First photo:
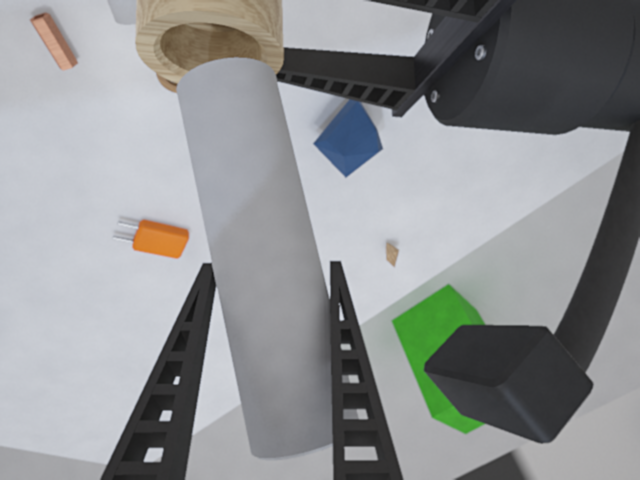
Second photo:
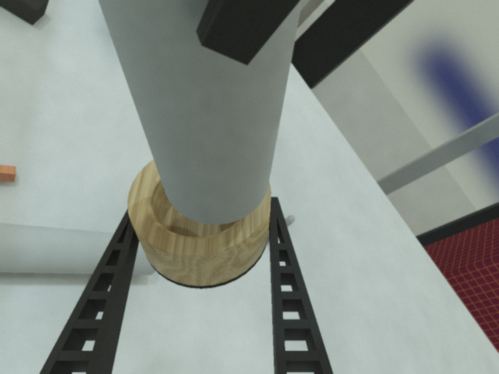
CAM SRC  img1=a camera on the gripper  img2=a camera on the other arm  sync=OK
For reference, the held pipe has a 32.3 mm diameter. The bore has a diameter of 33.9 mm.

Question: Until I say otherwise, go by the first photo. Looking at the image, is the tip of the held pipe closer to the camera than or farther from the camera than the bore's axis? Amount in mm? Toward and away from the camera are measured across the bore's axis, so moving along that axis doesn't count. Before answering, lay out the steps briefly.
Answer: The first photo: leading end at (227, 86), bore at (211, 56)
The second photo: leading end at (216, 175), bore at (200, 192)
Let g be the gap along the axis, d the offset away from the first photo's camera, and s the offset to the right in the first photo
s ≈ 5.1 mm
In the first photo it looks 8.6 mm out along the axis: 0.86 g + 0.5 d - 0.01 s = 8.6
In the second photo it looks 5.8 mm across the axis (right is positive): -0.98 d - 0.18 s = 5.8
Solving: g = 14.0 mm, d = -6.9 mm
=> 6.9 mm closer
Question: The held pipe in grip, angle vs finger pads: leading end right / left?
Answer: left
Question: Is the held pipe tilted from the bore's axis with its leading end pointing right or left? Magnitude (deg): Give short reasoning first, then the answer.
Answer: Leading end at (227, 86)
50 mm back along its center line: (260, 233)
If it were straight, that would be at (227, 237)
The difference has a component of 33.1 px right
At about 3.27 px/mm, that's 33.1 / 3.27 = 10.1 mm
Its back end leans asin(10.1 / 50) = 12° that way, so its leading end points left
=> 12° left
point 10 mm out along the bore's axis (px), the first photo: (211, 83)
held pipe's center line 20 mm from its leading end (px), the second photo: (213, 136)
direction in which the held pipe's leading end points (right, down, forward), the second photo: [-0.04, 0.47, 0.88]
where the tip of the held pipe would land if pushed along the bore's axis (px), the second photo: (219, 203)
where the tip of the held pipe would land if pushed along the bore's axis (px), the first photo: (227, 46)
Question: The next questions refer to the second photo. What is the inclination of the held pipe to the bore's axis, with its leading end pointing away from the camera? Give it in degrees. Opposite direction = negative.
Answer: +12
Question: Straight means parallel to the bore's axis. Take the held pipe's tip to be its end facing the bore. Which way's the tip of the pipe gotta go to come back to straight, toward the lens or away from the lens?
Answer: Toward
